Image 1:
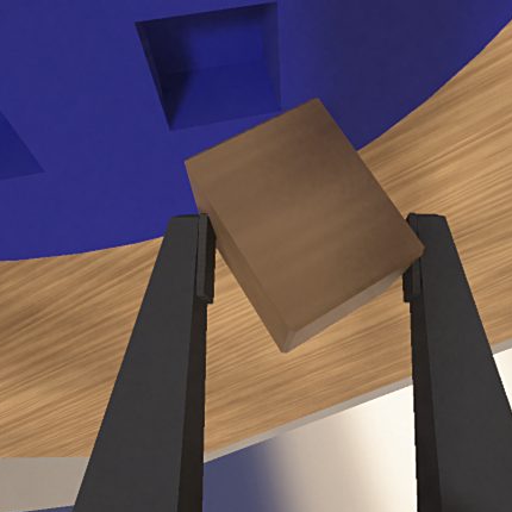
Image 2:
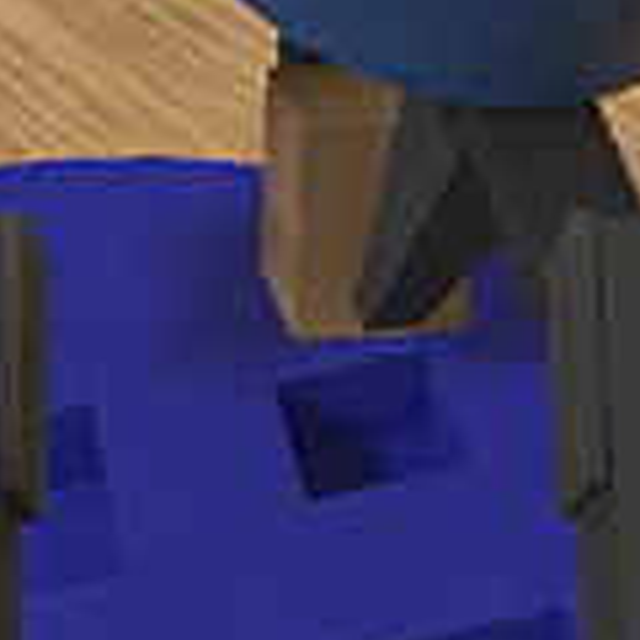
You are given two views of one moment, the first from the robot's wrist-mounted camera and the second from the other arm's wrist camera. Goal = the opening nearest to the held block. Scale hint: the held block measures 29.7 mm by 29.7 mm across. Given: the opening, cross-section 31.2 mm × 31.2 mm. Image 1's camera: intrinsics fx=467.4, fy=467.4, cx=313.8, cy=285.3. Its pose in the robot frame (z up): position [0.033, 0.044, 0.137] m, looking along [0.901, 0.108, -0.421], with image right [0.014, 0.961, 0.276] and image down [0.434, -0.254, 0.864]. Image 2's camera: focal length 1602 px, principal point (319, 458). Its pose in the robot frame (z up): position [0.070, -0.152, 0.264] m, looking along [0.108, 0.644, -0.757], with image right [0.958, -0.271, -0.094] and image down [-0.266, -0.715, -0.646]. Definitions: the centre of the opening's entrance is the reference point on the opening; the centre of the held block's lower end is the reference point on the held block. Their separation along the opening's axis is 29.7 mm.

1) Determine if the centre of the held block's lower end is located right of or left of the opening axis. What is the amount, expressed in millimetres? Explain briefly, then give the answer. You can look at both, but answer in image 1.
Leading end at (252, 164), opening at (218, 72)
Gap along the axis ≈ 29.7 mm
Pushed straight in, it lands at (226, 75)
Its miss has a component of 6.9 px right
Scale that way ≈ 4.03 px/mm
Offset = 6.9 / 4.03 = 1.7 mm
So: 1.7 mm right
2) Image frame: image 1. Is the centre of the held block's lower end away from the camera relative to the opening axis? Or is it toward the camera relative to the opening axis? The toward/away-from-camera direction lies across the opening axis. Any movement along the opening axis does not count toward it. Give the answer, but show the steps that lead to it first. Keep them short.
Image 1: leading end at (252, 164), opening at (218, 72)
Image 2: leading end at (359, 303), opening at (368, 422)
Let g be the gap along the axis, d the offset away from image 1's camera, and s the offset to the right in image 1
s ≈ 1.7 mm
In image 1 it looks 19.5 mm out along the axis: 0.63 g + 0.78 d - 0.01 s = 19.5
In image 2 it looks 0.7 mm across the axis (right is positive): 0.97 d - 0.26 s = 0.7
Solving: g = 29.5 mm, d = 1.2 mm
So: away
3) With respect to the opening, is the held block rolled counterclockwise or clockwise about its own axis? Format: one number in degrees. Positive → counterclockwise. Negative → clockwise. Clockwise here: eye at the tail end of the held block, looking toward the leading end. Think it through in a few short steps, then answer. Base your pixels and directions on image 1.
Across its leading end, its midline runs from (196, 193) to (304, 138)
Matched to the opening, that would run from (196, 193) to (304, 138)
So it's rolled about 0°
So: 0
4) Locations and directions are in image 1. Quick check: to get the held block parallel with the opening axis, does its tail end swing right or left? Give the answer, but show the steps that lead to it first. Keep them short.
Leading end at (252, 164)
30 mm back along its center line: (325, 275)
If it were straight, that would be at (285, 280)
The difference has a component of 41.0 px right
At about 4.89 px/mm, that's 41.0 / 4.89 = 8.4 mm
Its tail end leans asin(8.4 / 30) = 16° that way, so its leading end points left
So: left
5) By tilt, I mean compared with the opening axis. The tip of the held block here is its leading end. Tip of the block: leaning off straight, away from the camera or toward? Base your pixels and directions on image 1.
Toward
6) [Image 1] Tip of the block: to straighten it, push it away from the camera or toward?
Away
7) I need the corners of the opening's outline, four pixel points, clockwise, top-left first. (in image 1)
(134, 22), (277, 1), (281, 110), (170, 131)
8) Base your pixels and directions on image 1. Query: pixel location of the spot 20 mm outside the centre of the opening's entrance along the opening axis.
(234, 131)
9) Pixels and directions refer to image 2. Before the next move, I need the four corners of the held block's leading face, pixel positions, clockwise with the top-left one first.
(266, 275), (414, 268), (457, 331), (298, 341)
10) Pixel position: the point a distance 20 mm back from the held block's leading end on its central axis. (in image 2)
(365, 196)
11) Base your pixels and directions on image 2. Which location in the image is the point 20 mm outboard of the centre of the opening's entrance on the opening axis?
(360, 349)
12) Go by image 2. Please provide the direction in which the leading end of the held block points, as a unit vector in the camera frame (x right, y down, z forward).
[-0.04, 0.87, 0.50]
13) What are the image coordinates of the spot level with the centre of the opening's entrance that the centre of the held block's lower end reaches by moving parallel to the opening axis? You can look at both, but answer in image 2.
(370, 414)
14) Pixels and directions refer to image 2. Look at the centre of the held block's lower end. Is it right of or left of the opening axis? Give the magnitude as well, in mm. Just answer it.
0.7 mm right
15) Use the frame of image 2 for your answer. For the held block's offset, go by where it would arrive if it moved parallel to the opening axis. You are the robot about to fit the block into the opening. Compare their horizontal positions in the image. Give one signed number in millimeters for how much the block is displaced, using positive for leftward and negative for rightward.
-0.7 mm
